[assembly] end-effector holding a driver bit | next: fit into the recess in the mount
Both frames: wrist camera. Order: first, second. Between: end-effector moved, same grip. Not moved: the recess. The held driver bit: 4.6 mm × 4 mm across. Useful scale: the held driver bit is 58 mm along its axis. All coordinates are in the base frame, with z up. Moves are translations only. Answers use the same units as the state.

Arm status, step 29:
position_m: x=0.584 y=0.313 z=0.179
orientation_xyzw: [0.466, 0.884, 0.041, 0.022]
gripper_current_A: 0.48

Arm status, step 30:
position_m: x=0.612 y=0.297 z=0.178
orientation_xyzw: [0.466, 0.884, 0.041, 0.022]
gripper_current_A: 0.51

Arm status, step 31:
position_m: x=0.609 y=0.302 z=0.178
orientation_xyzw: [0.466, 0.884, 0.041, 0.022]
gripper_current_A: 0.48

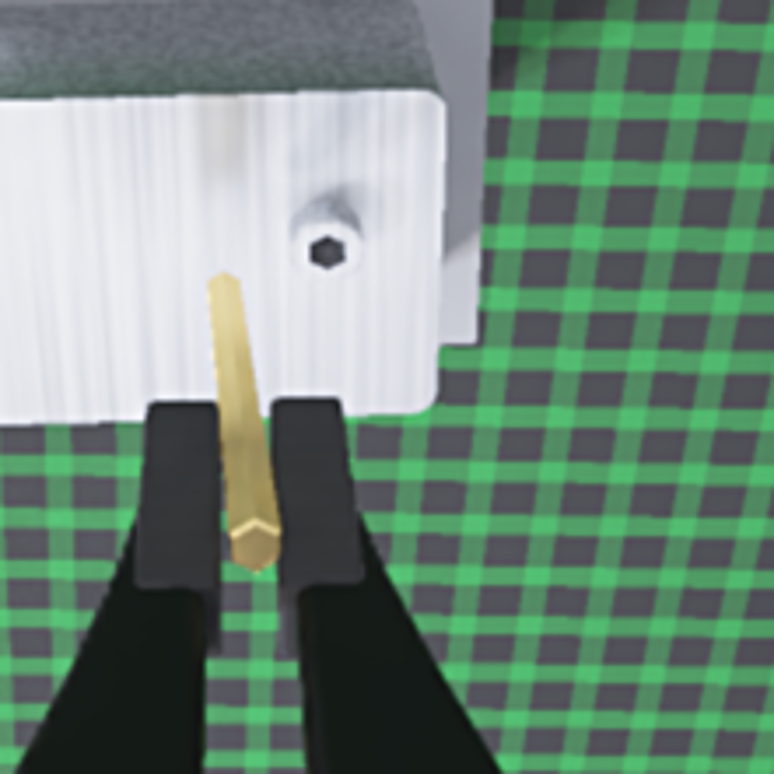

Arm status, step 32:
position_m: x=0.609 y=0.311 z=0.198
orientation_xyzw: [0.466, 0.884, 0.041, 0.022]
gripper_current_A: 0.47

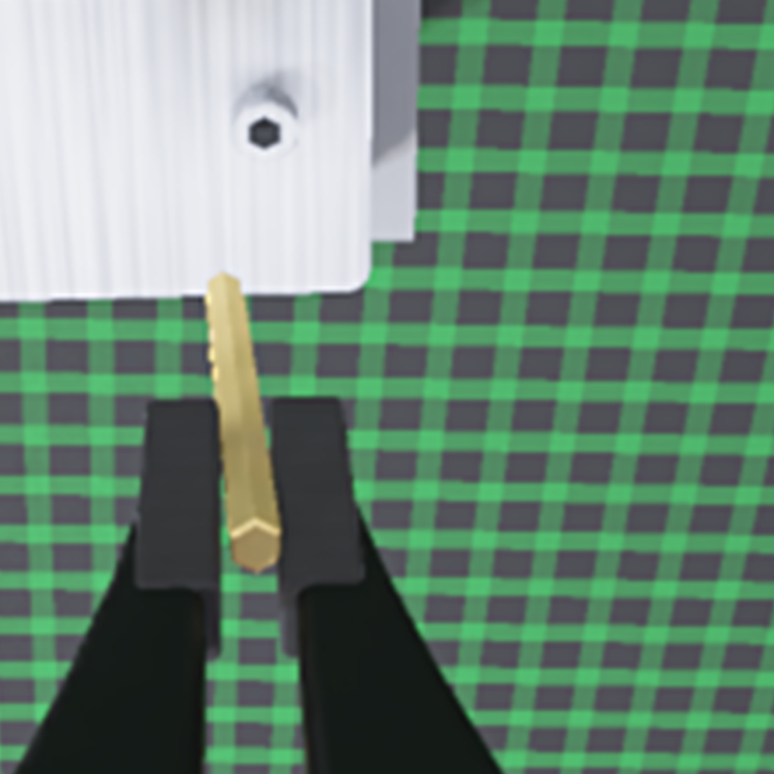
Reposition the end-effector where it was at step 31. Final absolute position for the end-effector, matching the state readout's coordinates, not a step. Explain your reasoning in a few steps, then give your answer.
Now at x=0.609 y=0.311 z=0.198
Move by x=0.000 y=-0.009 z=-0.020
x: 0.609 + 0.000 = 0.609
y: 0.311 - 0.009 = 0.302
z: 0.198 - 0.020 = 0.178
Final answer: x=0.609 y=0.302 z=0.178
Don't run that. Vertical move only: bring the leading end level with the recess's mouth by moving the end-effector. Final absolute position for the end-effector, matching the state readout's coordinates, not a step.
x=0.609 y=0.311 z=0.170
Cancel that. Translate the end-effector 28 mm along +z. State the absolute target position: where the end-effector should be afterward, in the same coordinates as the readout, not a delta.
x=0.609 y=0.311 z=0.226
